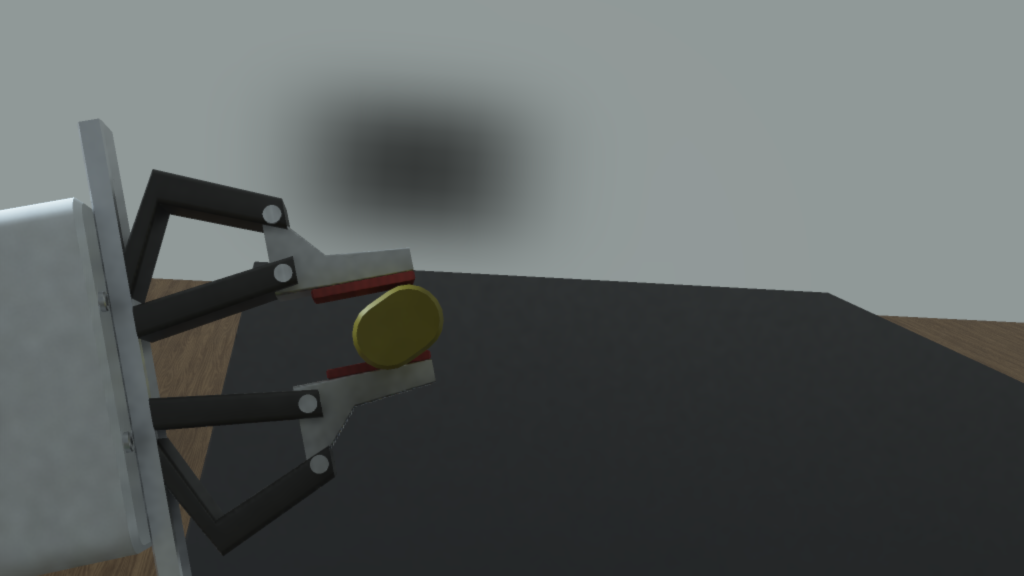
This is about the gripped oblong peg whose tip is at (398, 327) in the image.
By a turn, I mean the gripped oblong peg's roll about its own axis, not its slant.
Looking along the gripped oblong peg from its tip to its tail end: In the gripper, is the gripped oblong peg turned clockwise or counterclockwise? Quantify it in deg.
Counterclockwise, 24 deg
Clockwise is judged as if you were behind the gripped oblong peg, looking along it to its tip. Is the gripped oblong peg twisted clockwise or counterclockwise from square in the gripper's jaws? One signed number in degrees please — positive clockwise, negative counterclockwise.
24
